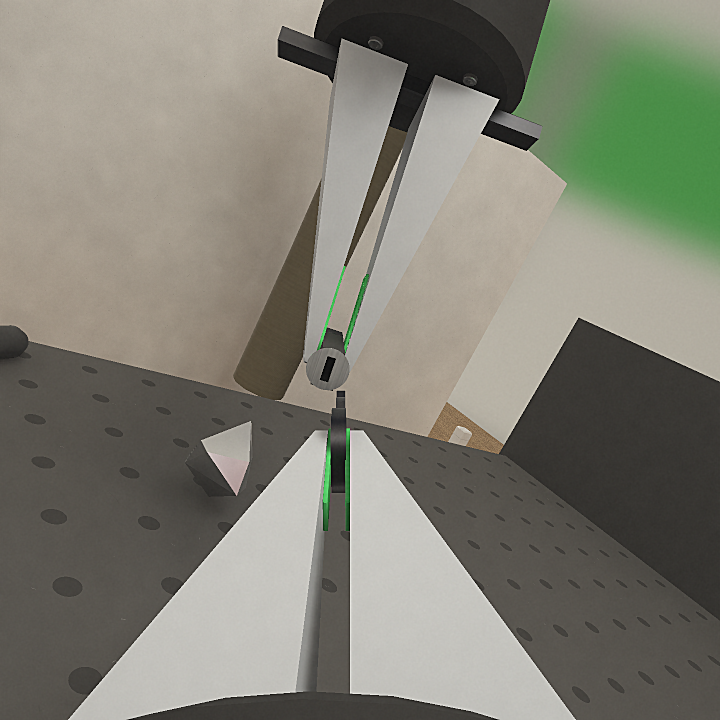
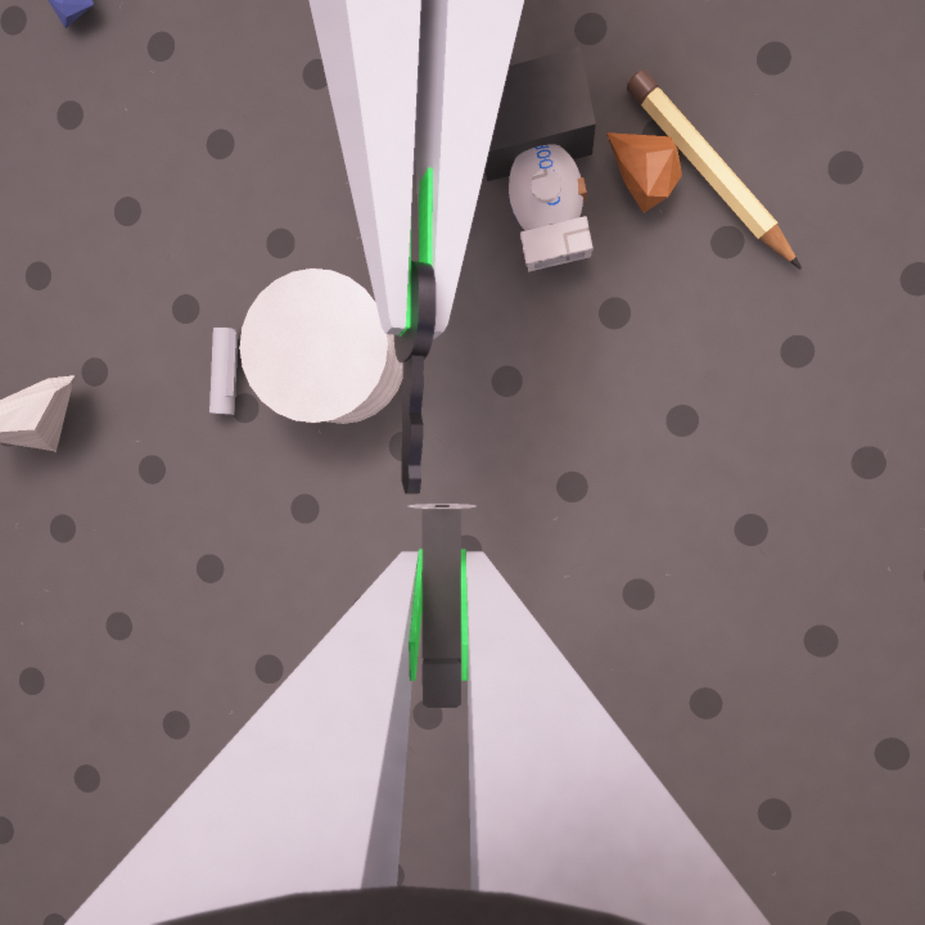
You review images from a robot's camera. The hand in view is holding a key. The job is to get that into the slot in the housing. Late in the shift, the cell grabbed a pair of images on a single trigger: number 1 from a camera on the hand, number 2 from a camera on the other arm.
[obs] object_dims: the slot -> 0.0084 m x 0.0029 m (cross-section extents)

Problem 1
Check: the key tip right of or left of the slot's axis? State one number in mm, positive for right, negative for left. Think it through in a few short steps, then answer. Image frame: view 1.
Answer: Tip at (341, 394), slot at (327, 369)
Gap along the axis ≈ 2.3 mm
Pushed straight in, it lands at (340, 392)
Its miss has a component of 12.2 px right
Scale that way ≈ 3.08 px/mm
Offset = 12.2 / 3.08 = 4.0 mm
Answer: 4.0
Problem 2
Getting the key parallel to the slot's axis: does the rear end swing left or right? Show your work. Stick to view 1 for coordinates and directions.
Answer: Tip at (341, 394)
30 mm back along its center line: (339, 435)
If it were straight, that would be at (343, 425)
The difference has a component of 4.3 px left
At about 3.66 px/mm, that's 4.3 / 3.66 = 1.2 mm
Its rear end leans asin(1.2 / 30) = 2° that way, so its tip points right
Answer: right
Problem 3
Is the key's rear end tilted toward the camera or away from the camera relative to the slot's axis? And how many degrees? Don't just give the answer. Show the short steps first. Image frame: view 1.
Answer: If it were straight, the key would be seen about 17° from end-on
It's seen about 22° from end-on
Its rear end leans 22 - 17 = 5° away from the camera, so its tip points toward the camera
Answer: away, 5°
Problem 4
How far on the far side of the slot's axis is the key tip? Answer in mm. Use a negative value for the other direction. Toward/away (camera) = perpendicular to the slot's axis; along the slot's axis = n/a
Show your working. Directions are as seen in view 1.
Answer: View 1: tip at (341, 394), slot at (327, 369)
View 2: tip at (412, 493), slot at (442, 506)
Let g be the gap along the axis, d the offset away from view 1's camera, and s the offset to the right in view 1
s ≈ 4.0 mm
In view 1 it looks 8.0 mm out along the axis: 0.24 g + 0.97 d - 0.04 s = 8.0
In view 2 it looks 2.7 mm out along the axis: 1.0 g + 0.07 d - 0.02 s = 2.7
Solving: g = 2.2 mm, d = 7.9 mm
Answer: 7.9
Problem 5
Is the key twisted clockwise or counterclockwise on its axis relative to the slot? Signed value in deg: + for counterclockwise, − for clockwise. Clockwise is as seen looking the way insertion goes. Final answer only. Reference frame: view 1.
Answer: 19
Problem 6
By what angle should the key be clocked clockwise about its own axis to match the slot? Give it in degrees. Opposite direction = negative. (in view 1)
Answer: 19
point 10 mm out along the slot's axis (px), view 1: (327, 377)
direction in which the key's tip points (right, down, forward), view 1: [-0.01, -0.33, 0.94]
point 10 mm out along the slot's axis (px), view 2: (442, 457)
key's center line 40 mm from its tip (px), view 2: (413, 307)
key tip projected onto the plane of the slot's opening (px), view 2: (412, 504)
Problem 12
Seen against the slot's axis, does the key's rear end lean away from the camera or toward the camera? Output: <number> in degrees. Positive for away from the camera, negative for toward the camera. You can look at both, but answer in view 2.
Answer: 6
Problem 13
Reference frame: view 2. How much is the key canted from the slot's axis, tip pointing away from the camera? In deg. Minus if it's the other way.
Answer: -6
